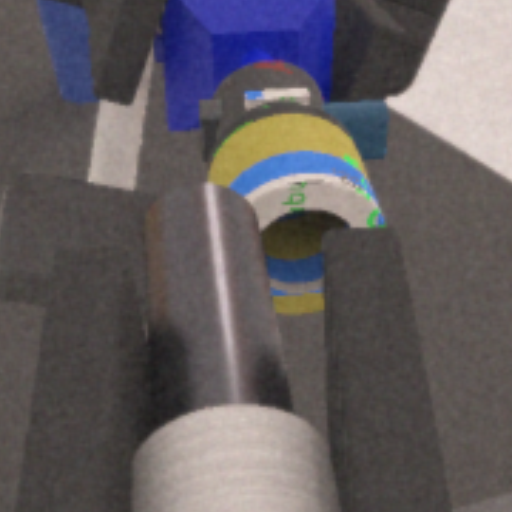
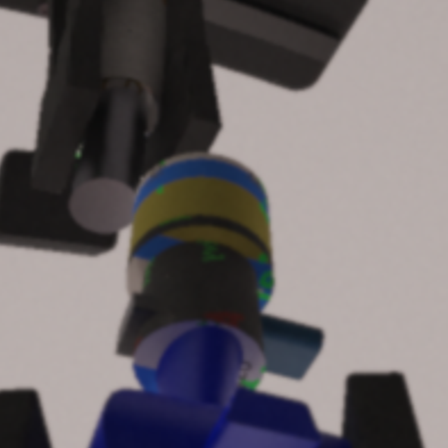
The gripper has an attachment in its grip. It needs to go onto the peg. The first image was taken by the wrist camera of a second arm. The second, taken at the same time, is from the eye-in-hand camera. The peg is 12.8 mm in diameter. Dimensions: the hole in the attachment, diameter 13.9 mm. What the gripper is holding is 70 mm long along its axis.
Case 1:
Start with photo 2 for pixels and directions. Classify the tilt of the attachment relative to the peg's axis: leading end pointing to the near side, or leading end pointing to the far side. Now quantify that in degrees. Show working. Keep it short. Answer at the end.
Leading end at (201, 206)
30 mm back along its center line: (199, 336)
If it were straight, that would be at (201, 339)
The difference has a component of 3.4 px to the near side
At about 4.9 px/mm, that's 3.4 / 4.9 = 0.7 mm
Its back end leans asin(0.7 / 30) = 1° that way, so its leading end points to the far side
So: Far side, 1°

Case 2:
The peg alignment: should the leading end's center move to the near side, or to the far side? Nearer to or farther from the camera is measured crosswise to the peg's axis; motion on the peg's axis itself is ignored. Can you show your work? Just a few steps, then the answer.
Leading end at (201, 206), peg at (104, 206)
Gap along the axis ≈ 11.9 mm
Pushed straight on, it lands at (202, 165)
Its miss has a component of 47.5 px to the near side
Scale that way ≈ 4.42 px/mm
Offset = 47.5 / 4.42 = 10.7 mm
So: Far side

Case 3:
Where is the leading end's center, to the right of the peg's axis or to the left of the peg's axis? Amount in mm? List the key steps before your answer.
Leading end at (201, 206), peg at (104, 206)
Gap along the axis ≈ 11.9 mm
Pushed straight on, it lands at (202, 165)
Its miss has a component of 93.9 px right
Scale that way ≈ 5.66 px/mm
Offset = 93.9 / 5.66 = 16.6 mm
So: Right, 16.6 mm
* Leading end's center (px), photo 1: (304, 252)
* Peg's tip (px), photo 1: (200, 230)
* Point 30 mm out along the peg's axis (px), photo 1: (184, 92)
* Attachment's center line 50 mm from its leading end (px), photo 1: (254, 68)
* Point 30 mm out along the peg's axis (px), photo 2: (89, 324)
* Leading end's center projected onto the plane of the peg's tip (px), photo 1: (319, 315)

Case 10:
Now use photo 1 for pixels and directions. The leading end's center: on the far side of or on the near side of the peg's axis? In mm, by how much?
Far side, 16.0 mm

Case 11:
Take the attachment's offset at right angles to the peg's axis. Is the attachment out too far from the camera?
Yes
